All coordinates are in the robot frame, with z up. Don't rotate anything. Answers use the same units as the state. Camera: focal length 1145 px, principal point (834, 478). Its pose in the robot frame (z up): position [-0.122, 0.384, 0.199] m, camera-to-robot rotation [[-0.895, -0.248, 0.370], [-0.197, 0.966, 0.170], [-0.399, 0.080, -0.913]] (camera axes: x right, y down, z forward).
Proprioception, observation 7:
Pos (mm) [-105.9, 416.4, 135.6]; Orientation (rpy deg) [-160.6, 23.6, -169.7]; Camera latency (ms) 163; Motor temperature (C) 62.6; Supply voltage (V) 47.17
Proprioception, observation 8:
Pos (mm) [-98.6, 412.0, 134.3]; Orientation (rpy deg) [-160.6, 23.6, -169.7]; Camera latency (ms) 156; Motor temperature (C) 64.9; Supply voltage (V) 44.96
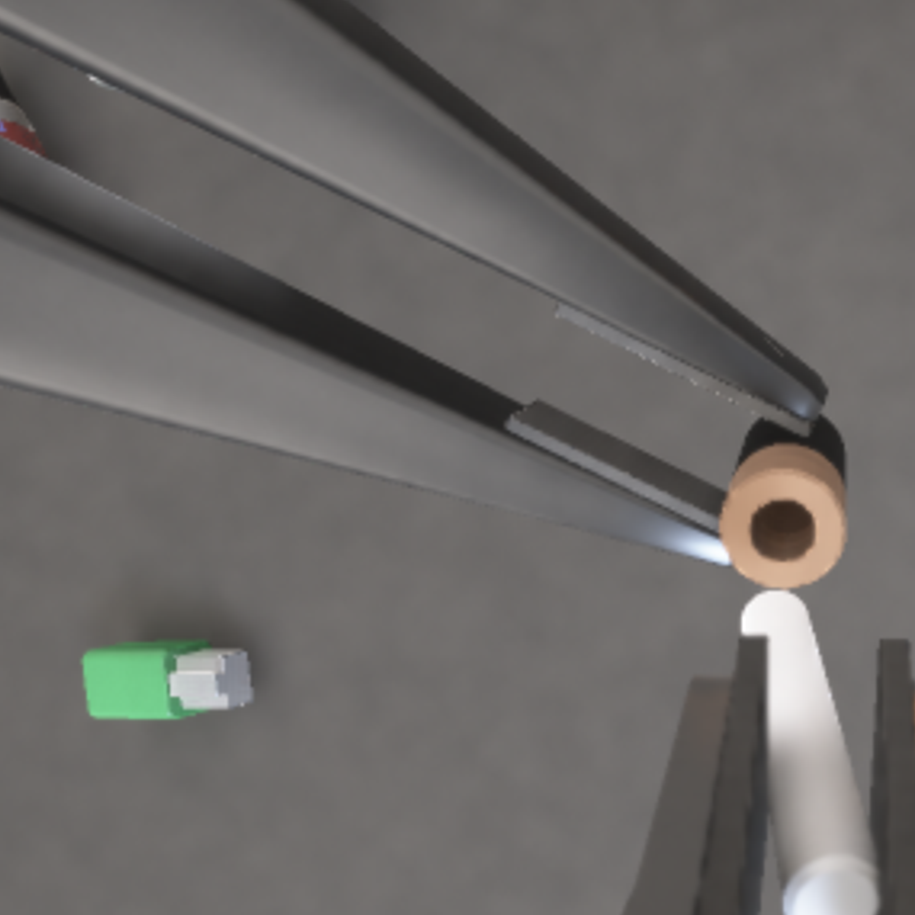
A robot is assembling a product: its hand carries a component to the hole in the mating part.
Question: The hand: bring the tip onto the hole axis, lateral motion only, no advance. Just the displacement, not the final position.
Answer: [0.3, -5.2, 0.8]
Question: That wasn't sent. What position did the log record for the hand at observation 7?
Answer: [-105.9, 416.4, 135.6]
